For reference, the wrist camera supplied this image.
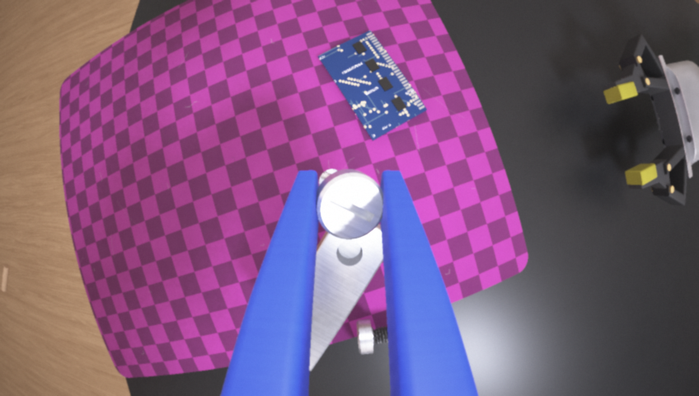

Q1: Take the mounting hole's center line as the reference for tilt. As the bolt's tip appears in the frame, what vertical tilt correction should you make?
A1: Tip tilted down
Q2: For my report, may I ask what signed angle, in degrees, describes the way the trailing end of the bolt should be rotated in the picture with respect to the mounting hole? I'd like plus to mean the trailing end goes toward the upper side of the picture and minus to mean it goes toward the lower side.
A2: +16.8°
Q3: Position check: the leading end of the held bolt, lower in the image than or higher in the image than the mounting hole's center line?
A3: higher
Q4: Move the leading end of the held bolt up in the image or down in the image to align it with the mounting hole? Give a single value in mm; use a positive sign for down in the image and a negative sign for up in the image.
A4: 27.8
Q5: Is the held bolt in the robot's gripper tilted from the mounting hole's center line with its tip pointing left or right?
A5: left
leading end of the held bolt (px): [331, 181]
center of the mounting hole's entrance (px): [349, 253]
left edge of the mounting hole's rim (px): [336, 253]
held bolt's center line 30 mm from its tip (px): [347, 202]
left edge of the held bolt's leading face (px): [319, 182]
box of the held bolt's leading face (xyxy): [319, 169, 343, 193]
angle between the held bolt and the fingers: 35.9°
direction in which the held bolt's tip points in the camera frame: [-0.21, -0.25, 0.95]
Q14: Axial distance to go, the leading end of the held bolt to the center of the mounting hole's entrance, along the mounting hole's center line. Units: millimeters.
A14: Hard to tell from nearly end-on: probably 0 to 11 mm. A look from the side would settle it.
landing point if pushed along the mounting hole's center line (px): [332, 182]
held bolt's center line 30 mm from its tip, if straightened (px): [325, 171]
